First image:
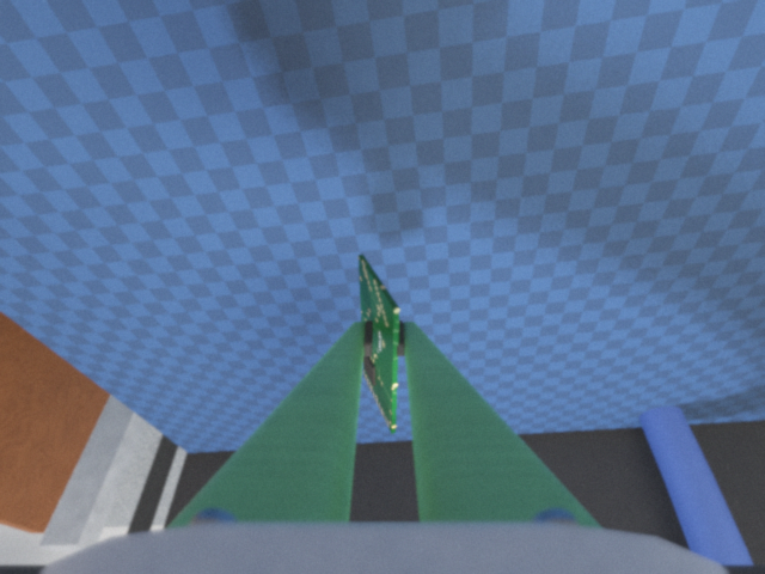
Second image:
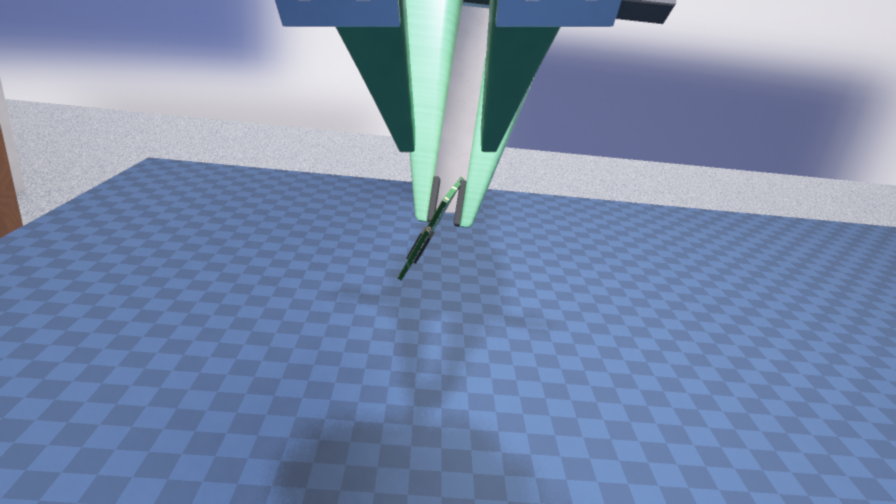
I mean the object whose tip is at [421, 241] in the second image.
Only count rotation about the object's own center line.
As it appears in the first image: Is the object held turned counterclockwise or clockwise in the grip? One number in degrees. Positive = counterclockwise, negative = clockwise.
+22.9

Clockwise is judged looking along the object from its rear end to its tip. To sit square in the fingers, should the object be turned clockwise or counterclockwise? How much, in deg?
clockwise, 22.9°
